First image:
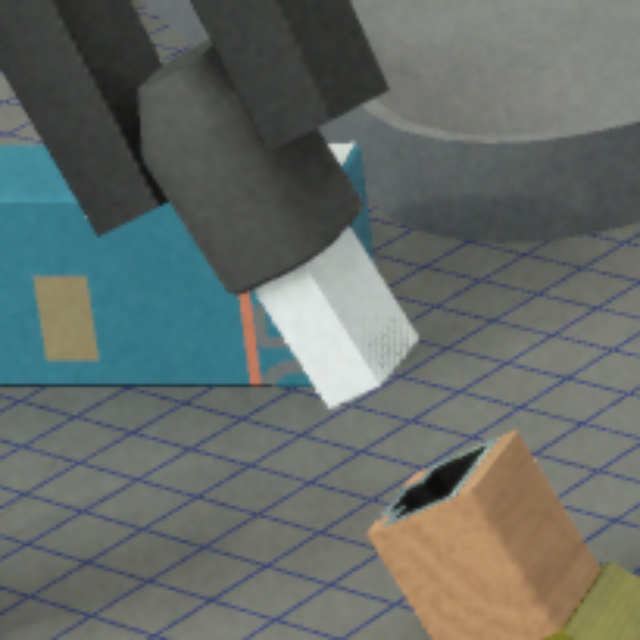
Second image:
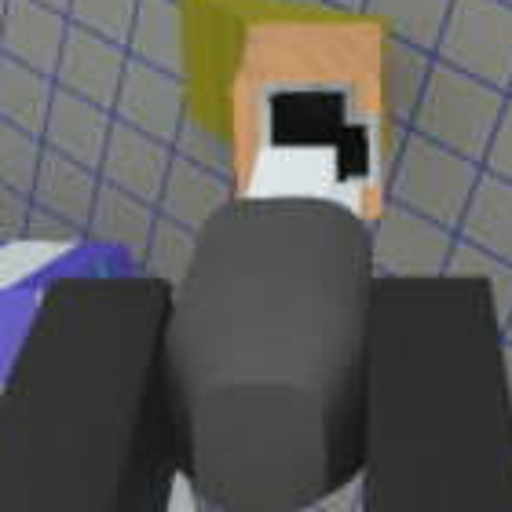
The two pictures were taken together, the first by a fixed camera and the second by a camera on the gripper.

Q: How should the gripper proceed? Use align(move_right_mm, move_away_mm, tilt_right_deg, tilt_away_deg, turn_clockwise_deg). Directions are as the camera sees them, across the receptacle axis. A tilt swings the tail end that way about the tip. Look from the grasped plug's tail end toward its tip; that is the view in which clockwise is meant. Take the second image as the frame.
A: align(0.0, 0.1, 0, 1, 0)
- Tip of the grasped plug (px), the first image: [375, 374]
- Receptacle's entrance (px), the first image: [442, 481]
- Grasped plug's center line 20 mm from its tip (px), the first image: [272, 209]
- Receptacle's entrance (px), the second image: [308, 150]
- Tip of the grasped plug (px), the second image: [299, 208]
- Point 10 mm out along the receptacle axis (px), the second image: [301, 193]
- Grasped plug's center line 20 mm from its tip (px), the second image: [281, 318]
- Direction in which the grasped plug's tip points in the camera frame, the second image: [-0.02, -0.33, 0.95]
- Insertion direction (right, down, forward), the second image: [-0.02, -0.34, 0.94]
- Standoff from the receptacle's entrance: 13 mm
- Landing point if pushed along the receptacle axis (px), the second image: [308, 150]
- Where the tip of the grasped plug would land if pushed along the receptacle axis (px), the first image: [442, 482]
